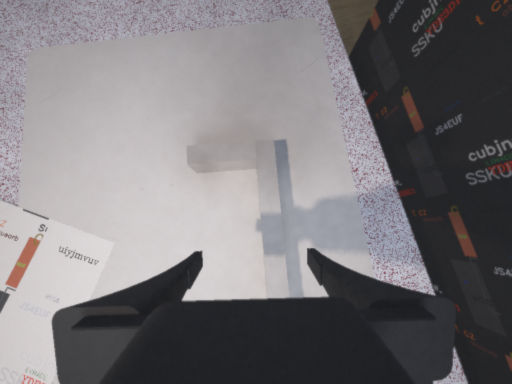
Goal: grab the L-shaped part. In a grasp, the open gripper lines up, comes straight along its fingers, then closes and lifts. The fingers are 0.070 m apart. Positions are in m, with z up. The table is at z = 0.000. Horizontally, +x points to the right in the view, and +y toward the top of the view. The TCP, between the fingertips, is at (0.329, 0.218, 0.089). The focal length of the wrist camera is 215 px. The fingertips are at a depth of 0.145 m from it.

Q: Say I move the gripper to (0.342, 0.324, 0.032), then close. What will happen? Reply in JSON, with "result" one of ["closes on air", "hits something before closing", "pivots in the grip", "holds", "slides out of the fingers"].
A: {"result": "hits something before closing"}
